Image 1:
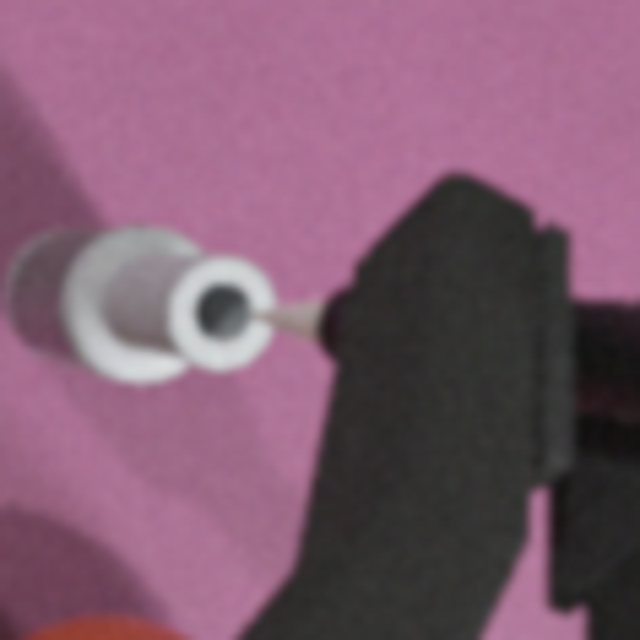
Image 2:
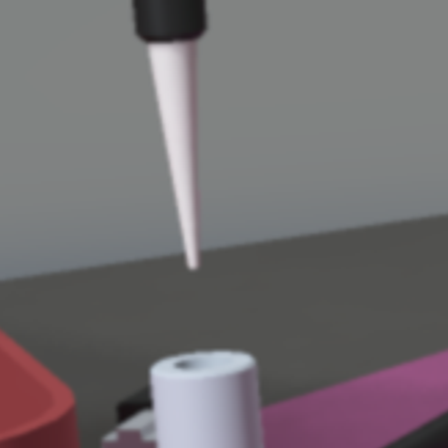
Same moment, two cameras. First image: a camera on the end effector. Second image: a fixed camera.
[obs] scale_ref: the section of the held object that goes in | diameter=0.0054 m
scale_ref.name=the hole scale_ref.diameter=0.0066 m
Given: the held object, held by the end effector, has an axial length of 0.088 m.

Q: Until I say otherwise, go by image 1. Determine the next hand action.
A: It's lined up and straight, so slide it straight in.
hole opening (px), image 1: (223, 312)
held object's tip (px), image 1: (257, 315)
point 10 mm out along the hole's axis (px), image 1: (255, 315)
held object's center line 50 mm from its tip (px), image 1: (480, 341)
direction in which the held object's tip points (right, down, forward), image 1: [-0.48, 0.07, 0.87]
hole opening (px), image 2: (202, 362)
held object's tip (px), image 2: (194, 267)
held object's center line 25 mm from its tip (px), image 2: (172, 37)
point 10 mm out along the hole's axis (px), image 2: (194, 273)
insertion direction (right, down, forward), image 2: [0.07, 0.97, 0.25]
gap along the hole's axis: 10.8 mm
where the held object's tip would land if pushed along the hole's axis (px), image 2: (203, 362)
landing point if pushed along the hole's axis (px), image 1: (223, 312)
